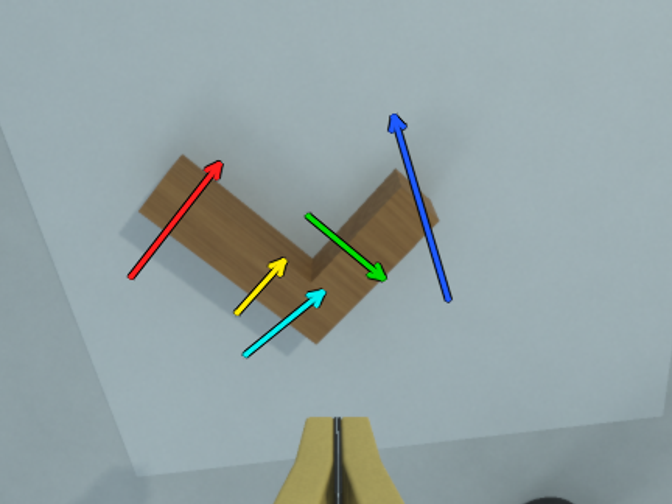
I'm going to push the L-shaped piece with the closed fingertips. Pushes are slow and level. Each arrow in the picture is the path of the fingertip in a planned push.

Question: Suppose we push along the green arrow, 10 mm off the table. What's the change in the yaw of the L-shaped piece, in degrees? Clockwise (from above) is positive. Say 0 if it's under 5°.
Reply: 22
